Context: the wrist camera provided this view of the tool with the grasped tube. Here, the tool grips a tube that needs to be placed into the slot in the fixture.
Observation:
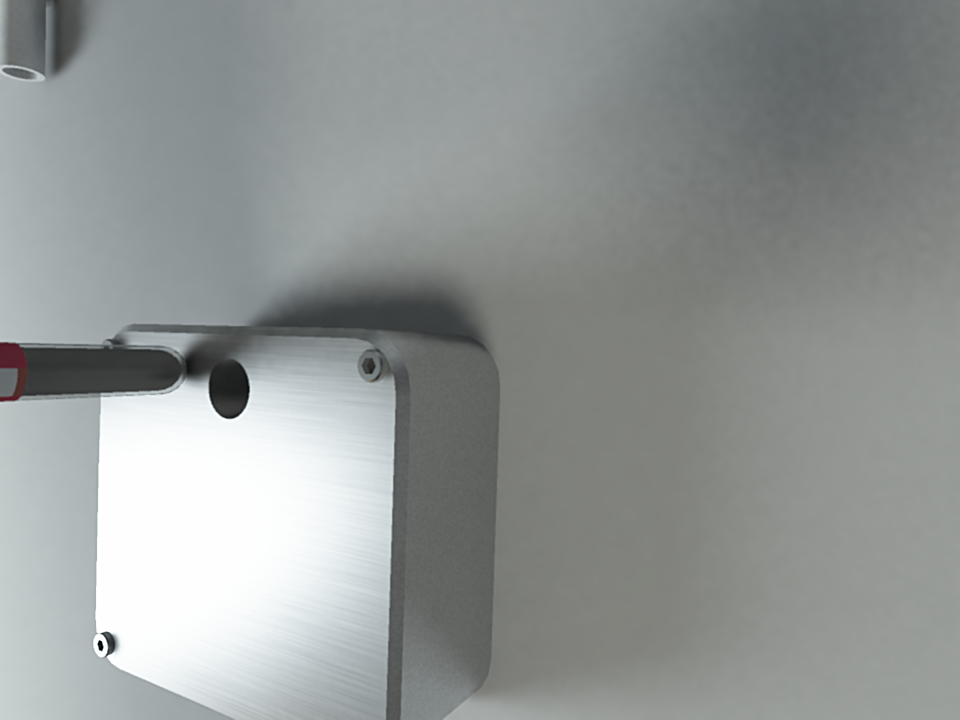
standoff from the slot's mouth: 0 mm
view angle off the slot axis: 50°
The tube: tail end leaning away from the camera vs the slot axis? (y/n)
yes
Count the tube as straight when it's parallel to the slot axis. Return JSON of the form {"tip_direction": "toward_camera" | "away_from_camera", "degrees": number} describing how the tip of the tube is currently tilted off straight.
{"tip_direction": "toward_camera", "degrees": 2}
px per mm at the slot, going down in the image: 5.8
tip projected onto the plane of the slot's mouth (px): [182, 369]
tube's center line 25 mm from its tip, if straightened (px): [34, 372]
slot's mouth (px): [228, 388]
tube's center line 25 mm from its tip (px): [30, 371]
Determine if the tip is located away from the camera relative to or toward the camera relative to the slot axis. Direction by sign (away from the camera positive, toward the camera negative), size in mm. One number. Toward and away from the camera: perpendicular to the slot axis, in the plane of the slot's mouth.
12
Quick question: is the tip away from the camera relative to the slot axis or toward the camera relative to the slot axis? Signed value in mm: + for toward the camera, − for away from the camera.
-12
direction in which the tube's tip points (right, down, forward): [0.54, 0.00, 0.84]
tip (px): [181, 369]
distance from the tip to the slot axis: 13 mm
